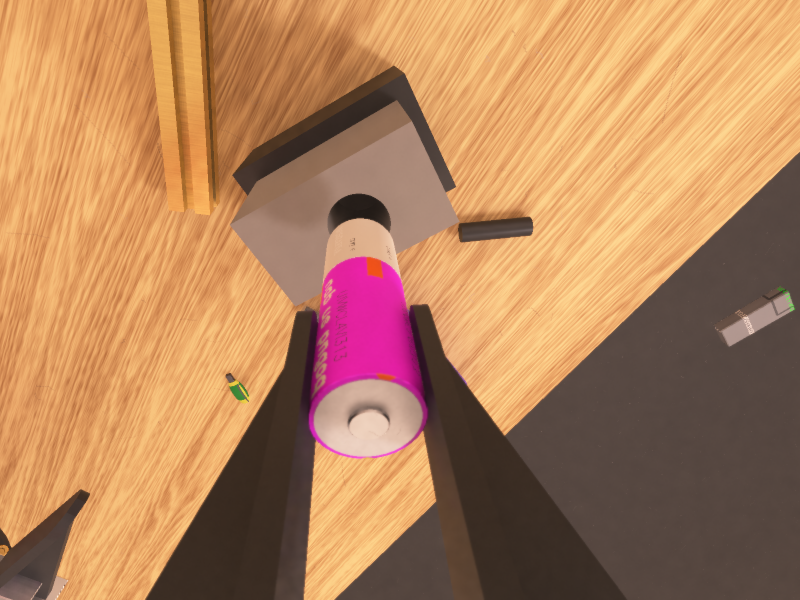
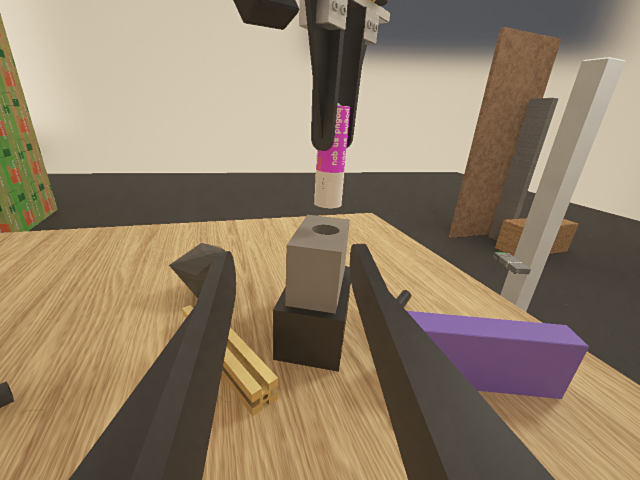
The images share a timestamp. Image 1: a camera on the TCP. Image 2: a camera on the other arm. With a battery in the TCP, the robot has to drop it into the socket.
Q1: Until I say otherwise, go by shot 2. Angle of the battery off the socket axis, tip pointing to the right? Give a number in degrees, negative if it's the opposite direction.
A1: 0

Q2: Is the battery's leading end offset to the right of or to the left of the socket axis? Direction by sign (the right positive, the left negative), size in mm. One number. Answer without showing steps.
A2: +0.1

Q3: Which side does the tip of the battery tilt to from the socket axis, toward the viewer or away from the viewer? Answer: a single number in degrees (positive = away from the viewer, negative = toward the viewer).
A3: 0
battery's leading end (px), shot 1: (360, 249)
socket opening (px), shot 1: (359, 224)
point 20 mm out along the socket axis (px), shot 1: (360, 248)
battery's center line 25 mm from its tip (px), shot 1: (362, 290)
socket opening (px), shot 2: (325, 229)
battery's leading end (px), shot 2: (327, 204)
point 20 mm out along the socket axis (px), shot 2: (327, 205)
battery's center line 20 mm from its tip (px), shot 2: (329, 178)
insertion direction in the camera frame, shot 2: [-0.06, 0.92, 0.39]
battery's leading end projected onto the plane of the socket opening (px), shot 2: (325, 229)
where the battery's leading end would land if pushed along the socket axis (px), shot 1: (359, 224)
